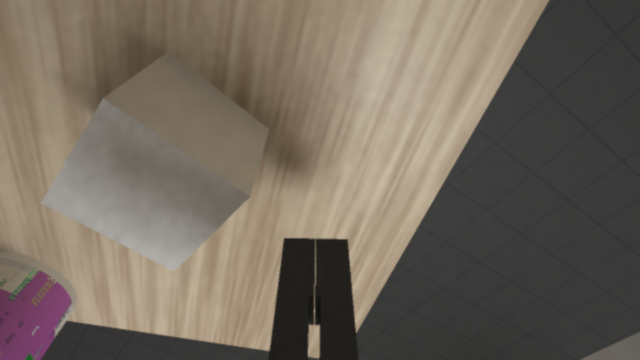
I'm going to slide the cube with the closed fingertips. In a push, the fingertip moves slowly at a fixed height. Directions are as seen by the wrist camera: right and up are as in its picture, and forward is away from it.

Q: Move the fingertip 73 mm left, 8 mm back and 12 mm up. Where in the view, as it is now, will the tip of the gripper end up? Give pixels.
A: (116, 224)

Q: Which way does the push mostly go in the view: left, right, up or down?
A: left

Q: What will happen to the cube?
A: It slides, and turns clockwise by about 50° (seen from above).

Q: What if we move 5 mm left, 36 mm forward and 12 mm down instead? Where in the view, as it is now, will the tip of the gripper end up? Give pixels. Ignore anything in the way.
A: (306, 262)

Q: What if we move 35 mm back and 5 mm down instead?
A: (314, 296)
